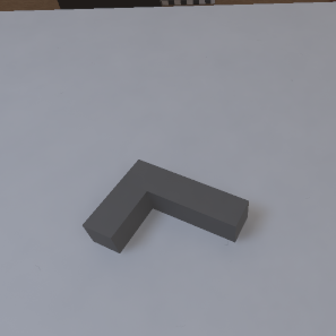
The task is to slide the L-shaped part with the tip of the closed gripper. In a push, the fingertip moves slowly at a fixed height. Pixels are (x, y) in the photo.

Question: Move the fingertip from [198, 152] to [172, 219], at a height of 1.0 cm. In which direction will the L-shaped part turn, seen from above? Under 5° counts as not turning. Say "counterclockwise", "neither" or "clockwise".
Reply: clockwise
